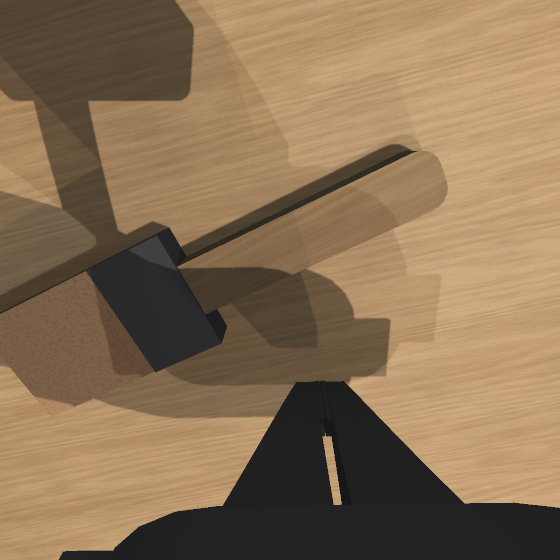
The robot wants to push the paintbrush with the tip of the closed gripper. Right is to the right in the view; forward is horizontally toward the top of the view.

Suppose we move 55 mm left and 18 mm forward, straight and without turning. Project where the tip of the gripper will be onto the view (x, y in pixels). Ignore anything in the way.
(162, 343)

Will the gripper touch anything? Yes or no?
Yes

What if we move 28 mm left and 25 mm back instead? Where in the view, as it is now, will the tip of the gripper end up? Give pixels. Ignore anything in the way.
(243, 444)
